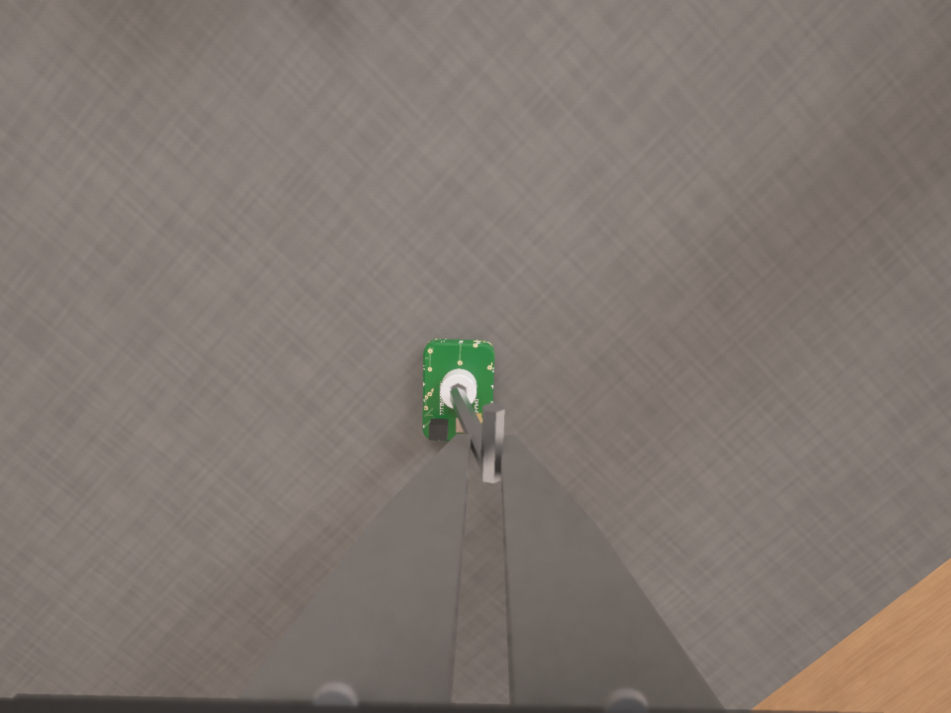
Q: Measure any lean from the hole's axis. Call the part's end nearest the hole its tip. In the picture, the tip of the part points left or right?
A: left
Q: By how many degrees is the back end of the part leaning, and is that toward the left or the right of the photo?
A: 15°, toward the right.
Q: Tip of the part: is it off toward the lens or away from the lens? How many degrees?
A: Toward the lens, 3°
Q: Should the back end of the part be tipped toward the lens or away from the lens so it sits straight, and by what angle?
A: Toward the lens, 3°
